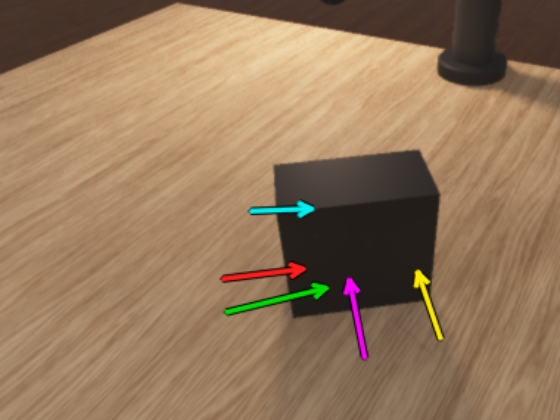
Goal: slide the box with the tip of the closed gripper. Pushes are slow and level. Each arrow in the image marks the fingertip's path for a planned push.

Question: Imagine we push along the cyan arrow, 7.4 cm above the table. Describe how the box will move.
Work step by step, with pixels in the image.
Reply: The push goes from [251, 211] to [311, 208].
In the image, it goes mostly right.
The center of mass is at [354, 235]. Projected to the push's height, it's at [353, 207].
The push's line passes through the center of mass.
Pushing right, through the center of mass, slides it with almost no turn.
Answer: It slides along with almost no turn.
